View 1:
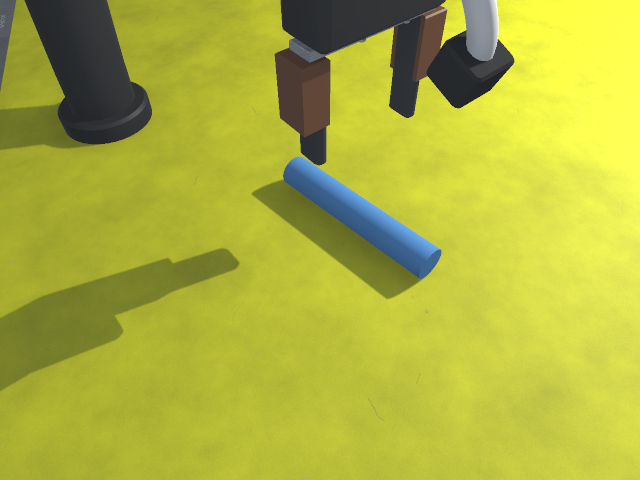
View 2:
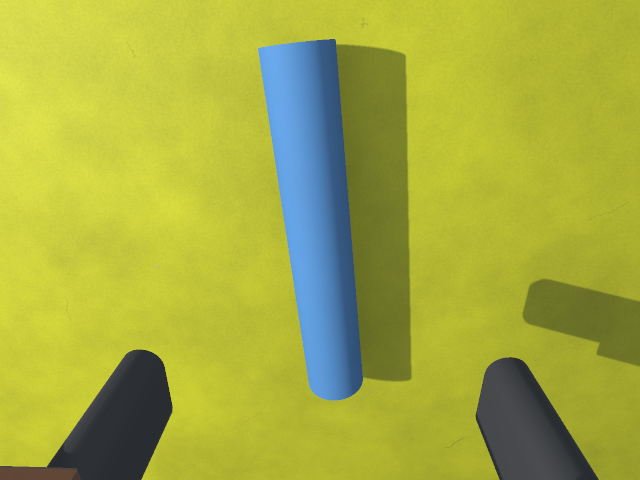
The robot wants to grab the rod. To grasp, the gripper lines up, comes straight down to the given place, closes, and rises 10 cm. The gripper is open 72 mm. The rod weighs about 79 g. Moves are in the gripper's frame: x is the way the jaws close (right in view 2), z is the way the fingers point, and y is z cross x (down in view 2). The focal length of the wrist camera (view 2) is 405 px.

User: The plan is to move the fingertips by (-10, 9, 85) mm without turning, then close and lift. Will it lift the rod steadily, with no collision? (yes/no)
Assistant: yes

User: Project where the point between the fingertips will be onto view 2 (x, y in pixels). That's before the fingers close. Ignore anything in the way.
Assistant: (305, 257)
